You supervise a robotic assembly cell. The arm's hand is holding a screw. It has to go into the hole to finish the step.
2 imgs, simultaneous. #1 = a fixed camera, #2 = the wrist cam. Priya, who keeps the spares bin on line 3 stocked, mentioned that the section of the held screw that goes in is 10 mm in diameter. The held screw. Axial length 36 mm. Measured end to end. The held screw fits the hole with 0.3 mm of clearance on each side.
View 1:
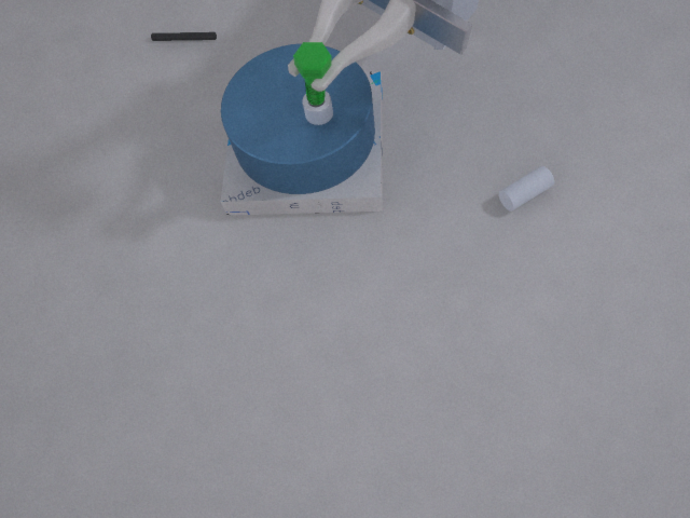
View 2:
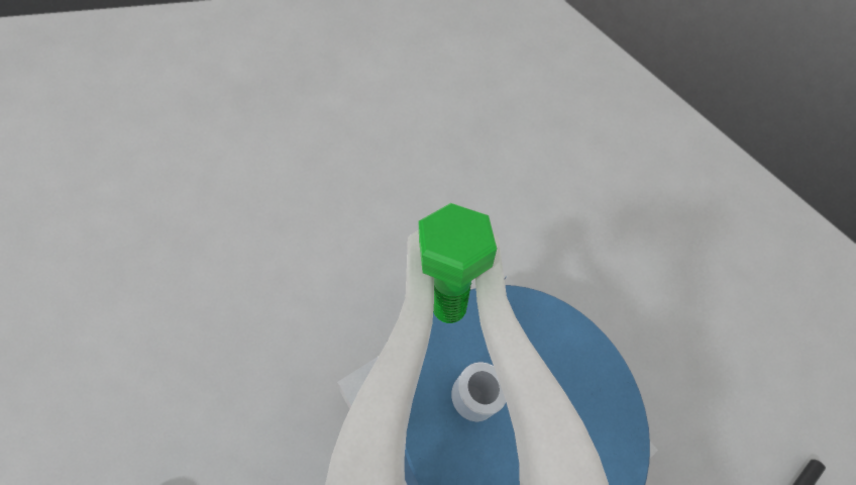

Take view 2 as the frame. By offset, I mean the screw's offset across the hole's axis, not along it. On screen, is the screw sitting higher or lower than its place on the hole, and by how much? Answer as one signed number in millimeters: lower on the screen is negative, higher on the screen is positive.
+15 mm
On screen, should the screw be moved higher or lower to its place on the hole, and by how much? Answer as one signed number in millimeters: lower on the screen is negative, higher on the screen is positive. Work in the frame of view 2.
-15 mm
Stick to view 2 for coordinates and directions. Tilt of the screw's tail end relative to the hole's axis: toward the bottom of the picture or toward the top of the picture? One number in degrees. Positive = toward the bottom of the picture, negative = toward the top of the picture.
-2
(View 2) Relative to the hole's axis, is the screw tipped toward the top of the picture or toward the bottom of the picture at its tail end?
up
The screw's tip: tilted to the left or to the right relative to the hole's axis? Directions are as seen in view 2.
right
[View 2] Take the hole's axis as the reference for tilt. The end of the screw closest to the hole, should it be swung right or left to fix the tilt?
It should be swung left.
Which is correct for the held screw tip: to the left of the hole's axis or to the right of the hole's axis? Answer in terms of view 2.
left
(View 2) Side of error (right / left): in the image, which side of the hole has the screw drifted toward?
Left
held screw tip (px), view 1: x=316, y=97
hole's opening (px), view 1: x=316, y=99
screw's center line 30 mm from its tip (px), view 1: x=312, y=61
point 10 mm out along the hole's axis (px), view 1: x=314, y=88
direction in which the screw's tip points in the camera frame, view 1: [-0.01, 0.35, 0.94]
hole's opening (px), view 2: x=483, y=387
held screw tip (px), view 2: x=449, y=308
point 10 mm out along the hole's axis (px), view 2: x=492, y=379
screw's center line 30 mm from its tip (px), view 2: x=455, y=247
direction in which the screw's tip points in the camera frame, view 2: [0.00, 0.59, 0.81]
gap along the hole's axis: 27 mm
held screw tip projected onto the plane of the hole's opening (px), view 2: x=435, y=340
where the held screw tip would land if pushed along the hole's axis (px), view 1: x=322, y=129
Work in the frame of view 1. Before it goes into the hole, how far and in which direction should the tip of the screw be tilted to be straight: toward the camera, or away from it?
7° toward the camera
